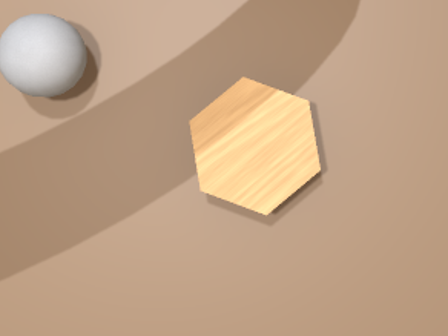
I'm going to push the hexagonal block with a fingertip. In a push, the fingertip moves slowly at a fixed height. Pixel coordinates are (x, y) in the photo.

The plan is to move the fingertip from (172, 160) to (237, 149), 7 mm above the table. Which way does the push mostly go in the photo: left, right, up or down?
right

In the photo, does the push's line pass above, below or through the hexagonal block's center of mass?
Through it

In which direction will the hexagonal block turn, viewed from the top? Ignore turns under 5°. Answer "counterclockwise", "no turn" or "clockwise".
no turn
